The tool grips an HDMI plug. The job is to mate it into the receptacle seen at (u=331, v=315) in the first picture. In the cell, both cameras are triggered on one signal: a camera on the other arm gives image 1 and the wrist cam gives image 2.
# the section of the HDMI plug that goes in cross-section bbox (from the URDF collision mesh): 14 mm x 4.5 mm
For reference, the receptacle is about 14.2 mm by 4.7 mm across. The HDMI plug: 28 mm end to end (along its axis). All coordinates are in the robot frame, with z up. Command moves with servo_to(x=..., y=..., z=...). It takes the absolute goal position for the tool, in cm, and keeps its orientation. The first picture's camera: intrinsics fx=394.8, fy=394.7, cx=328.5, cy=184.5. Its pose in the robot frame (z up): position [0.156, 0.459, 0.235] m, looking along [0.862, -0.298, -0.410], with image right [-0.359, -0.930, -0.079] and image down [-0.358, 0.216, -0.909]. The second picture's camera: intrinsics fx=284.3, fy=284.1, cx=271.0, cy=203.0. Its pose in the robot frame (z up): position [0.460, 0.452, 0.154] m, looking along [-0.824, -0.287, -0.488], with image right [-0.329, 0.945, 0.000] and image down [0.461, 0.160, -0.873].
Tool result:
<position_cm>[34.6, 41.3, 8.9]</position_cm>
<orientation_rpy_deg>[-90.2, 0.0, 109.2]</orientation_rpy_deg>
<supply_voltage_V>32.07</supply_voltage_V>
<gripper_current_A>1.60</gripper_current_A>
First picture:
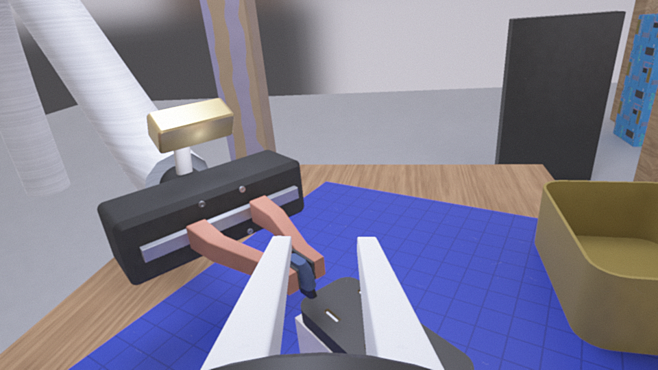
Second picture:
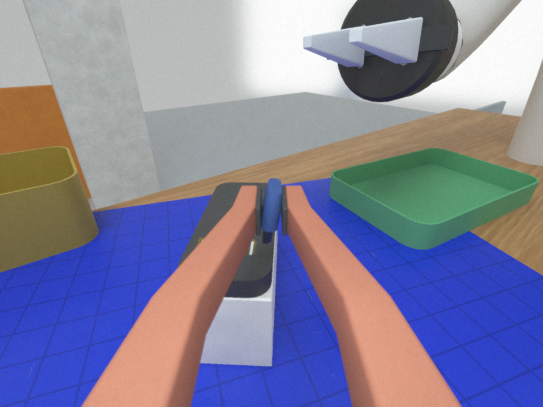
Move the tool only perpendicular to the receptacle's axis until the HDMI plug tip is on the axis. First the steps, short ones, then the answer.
Now at [34.6, 41.3, 8.9]
Move by [-0.8, -1.2, 0.0]
x: 34.6 - 0.8 = 33.8
y: 41.3 - 1.2 = 40.1
z: 8.9 + 0.0 = 8.9
Answer: servo_to(x=33.8, y=40.1, z=8.9)
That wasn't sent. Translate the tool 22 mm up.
servo_to(x=34.6, y=41.3, z=11.1)
